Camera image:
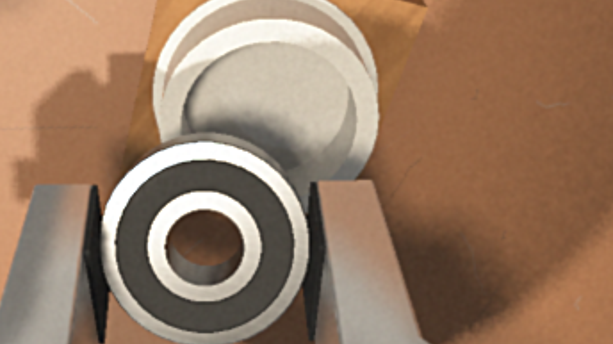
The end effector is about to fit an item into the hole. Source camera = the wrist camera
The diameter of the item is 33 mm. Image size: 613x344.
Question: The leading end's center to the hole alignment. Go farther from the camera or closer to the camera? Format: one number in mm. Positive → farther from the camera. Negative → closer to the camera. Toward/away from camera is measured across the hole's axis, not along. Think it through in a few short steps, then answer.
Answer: Leading end at (206, 230), hole at (268, 126)
Gap along the axis ≈ 25.0 mm
Pushed straight in, it lands at (207, 162)
Its miss has a component of 31.9 px farther from the camera
Scale that way ≈ 4.7 px/mm
Offset = 31.9 / 4.7 = 6.8 mm
Answer: -6.8
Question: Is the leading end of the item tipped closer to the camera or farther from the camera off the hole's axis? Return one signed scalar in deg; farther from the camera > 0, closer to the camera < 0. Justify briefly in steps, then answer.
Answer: If it were straight, the item would be seen about 32° from end-on
It's seen about 13° from end-on
Its rear end leans 32 - 13 = 19° closer to the camera, so its leading end points farther from the camera
Answer: 19
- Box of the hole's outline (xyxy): [181, 42, 356, 202]
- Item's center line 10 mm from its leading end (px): (204, 244)
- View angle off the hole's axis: 25°
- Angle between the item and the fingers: 32°
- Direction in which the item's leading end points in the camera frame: [0.00, -0.24, 0.97]
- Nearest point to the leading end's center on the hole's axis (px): (277, 191)
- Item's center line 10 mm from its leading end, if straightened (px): (206, 263)
